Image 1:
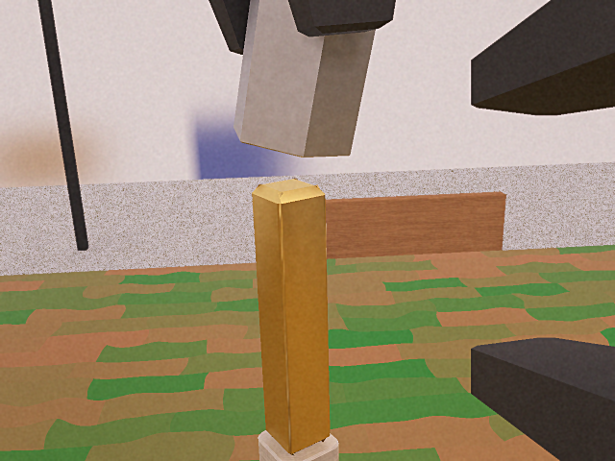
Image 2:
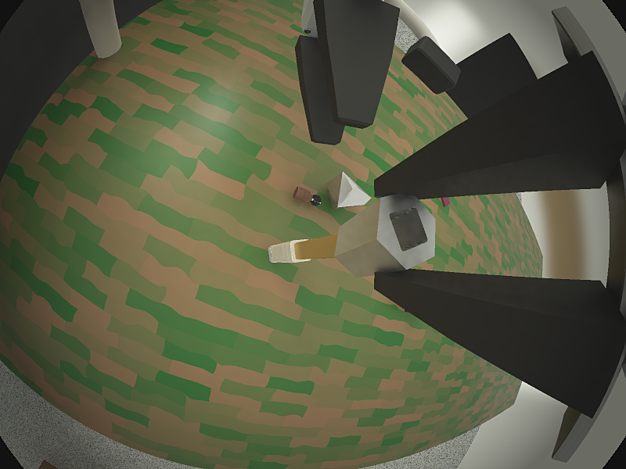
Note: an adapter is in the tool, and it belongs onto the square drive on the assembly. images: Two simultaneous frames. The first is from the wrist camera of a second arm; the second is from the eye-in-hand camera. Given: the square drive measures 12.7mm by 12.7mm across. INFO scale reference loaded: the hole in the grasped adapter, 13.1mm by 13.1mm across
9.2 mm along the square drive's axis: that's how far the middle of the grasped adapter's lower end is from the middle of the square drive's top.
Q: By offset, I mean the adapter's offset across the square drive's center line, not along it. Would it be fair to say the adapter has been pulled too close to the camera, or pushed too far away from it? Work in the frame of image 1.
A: pushed
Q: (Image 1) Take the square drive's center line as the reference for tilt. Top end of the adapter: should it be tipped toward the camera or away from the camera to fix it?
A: away
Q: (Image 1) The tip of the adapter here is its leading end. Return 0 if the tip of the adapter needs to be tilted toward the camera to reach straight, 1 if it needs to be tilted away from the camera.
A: 0
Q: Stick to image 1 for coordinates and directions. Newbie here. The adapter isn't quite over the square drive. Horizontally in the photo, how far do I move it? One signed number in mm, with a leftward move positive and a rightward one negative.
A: +0.9 mm
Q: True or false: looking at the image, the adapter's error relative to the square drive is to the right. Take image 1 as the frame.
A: True
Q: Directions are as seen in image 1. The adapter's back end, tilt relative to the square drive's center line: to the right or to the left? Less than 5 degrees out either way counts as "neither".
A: right
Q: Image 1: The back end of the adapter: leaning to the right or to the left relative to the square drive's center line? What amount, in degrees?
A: 11 degrees right
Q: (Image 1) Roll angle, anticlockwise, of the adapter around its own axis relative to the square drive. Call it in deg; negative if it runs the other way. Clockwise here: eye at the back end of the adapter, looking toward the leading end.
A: 9
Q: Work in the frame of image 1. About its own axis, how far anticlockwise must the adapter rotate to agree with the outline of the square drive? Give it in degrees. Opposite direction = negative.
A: -9
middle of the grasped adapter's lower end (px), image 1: x=290, y=141
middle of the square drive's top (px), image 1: x=287, y=184
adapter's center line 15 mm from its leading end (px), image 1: x=301, y=75
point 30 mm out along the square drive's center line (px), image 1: x=282, y=46
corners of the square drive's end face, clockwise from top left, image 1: x=256, y=184, x=294, y=177, x=320, y=185, x=280, y=193
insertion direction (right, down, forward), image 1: [0.03, 0.95, 0.31]
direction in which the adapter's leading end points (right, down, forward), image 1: [-0.17, 0.93, 0.33]
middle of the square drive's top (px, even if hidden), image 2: x=353, y=243
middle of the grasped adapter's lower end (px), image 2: x=360, y=248
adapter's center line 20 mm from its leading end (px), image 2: x=383, y=238
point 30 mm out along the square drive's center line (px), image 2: x=395, y=238
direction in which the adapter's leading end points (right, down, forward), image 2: [-0.27, 0.23, 0.93]
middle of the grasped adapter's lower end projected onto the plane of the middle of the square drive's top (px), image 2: x=349, y=249
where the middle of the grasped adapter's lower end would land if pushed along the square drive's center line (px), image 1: x=291, y=181
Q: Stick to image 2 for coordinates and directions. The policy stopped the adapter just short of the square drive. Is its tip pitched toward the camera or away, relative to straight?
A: Its tip is pitched away from the camera.
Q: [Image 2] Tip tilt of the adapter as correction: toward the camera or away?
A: As correction, the tip should be tilted 9° toward the camera.
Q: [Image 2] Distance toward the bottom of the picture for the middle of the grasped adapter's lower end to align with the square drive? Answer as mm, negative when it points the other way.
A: -2.5
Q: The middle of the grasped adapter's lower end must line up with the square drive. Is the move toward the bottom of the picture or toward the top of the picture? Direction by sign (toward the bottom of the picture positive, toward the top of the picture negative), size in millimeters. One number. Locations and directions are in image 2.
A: -2.5
